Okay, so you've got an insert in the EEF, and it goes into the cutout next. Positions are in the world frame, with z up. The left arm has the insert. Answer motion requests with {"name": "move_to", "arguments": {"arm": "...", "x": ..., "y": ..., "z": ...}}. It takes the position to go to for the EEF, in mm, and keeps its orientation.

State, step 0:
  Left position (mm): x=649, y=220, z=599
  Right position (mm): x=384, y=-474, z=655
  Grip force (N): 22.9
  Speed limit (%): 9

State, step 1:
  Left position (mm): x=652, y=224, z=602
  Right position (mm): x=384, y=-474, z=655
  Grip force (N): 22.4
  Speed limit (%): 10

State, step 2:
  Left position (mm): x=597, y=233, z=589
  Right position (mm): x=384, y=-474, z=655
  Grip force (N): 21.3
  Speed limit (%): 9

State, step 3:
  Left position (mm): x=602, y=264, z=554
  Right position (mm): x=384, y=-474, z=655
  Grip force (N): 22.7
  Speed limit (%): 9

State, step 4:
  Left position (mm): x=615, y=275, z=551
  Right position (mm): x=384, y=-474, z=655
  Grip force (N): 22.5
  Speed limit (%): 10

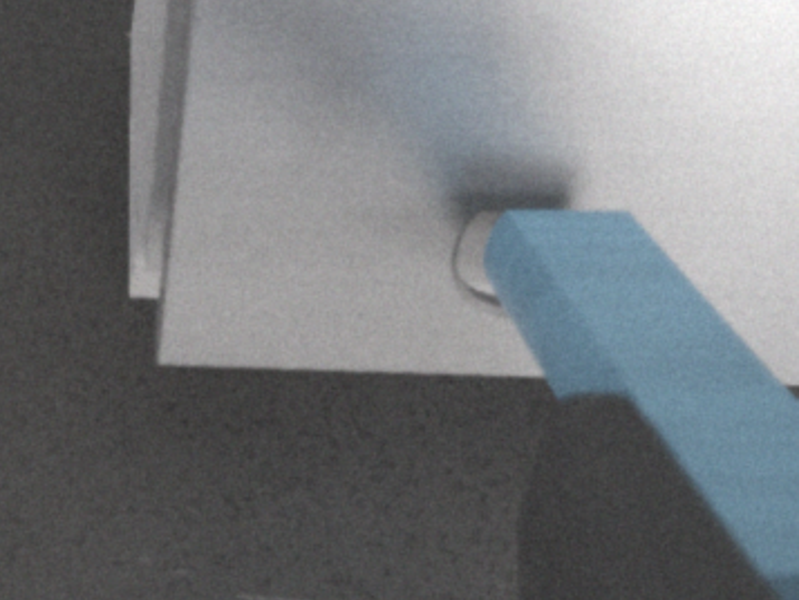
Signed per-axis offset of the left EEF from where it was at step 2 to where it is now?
x=18, y=42, z=-38
